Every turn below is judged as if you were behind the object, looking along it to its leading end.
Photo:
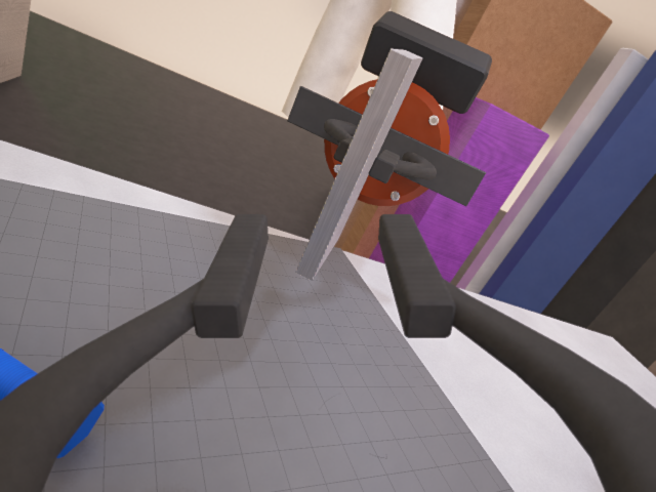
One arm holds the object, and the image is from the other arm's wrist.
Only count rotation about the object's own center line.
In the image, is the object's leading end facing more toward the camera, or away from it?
toward
